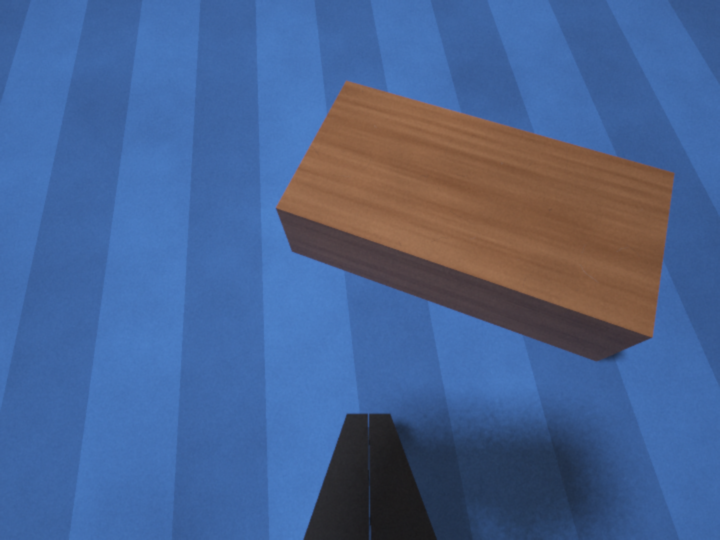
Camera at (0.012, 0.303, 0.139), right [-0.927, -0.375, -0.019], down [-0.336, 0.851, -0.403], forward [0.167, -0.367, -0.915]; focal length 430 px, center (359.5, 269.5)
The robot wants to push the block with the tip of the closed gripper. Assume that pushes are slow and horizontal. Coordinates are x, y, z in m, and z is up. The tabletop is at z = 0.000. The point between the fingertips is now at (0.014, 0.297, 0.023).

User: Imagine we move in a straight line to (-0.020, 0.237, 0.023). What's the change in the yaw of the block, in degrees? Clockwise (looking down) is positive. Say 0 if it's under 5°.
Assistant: -16

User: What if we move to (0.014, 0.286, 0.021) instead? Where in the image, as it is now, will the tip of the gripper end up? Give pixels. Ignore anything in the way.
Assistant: (383, 393)
